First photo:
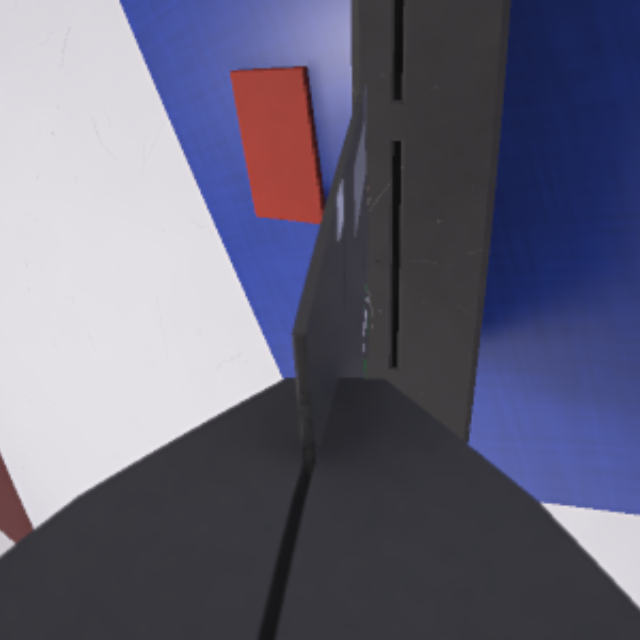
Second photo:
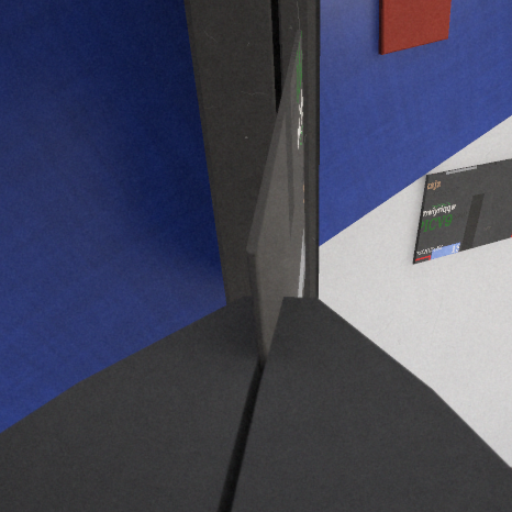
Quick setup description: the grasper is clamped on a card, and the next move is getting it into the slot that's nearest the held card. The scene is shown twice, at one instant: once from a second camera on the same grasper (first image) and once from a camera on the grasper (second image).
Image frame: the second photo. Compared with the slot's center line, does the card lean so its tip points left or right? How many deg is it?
right, 2 deg
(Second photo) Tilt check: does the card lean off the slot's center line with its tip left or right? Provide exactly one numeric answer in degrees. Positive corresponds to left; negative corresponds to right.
-2
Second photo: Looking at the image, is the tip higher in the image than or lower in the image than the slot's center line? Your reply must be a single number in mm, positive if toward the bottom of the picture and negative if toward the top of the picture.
14.2
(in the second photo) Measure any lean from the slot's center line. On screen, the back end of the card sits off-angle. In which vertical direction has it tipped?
Down
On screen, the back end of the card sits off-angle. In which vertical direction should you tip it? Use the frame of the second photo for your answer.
Up
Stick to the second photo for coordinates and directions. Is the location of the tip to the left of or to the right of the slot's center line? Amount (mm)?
right, 5.3 mm
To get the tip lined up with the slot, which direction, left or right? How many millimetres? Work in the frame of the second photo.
left, 5.3 mm
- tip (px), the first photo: (365, 222)
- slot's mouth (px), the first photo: (395, 264)
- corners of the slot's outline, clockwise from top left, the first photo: (393, 145), (401, 145), (397, 365), (390, 365)
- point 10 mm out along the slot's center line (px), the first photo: (393, 288)
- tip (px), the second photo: (301, 166)
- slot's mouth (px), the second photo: (278, 89)
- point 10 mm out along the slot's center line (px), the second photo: (275, 100)
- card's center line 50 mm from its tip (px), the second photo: (289, 284)
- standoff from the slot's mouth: 9.4 mm
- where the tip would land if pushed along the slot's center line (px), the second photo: (302, 153)
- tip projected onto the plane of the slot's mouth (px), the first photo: (368, 202)
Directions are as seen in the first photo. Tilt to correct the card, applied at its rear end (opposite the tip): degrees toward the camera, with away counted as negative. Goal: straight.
-3°
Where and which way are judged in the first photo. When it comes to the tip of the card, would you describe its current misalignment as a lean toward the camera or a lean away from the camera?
Away
